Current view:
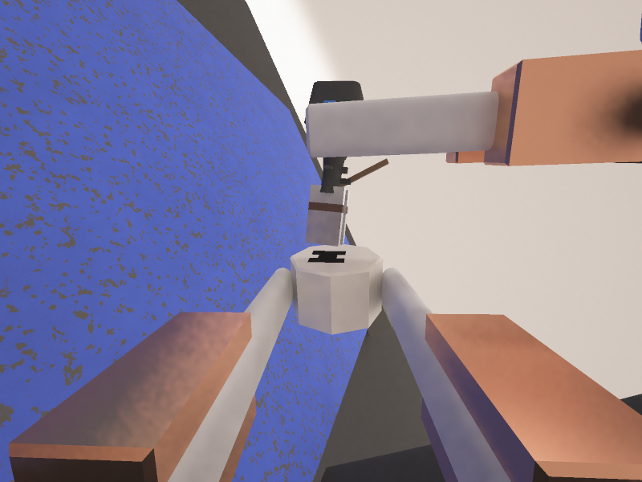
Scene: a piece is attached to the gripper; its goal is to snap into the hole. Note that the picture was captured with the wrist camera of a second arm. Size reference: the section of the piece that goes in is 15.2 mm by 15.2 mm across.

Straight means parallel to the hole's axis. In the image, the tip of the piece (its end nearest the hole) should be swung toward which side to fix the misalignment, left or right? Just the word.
right

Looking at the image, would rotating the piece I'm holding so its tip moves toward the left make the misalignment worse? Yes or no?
Yes

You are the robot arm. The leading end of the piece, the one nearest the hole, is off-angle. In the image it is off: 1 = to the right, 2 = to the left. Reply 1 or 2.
2

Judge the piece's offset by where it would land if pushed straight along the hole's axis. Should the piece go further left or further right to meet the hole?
right

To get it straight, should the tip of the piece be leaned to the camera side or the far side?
Lean it 12° to the far side.

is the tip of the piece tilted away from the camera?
no

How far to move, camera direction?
5.9 mm away from the camera.

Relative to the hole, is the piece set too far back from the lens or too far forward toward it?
Too far forward toward the lens, 5.9 mm.
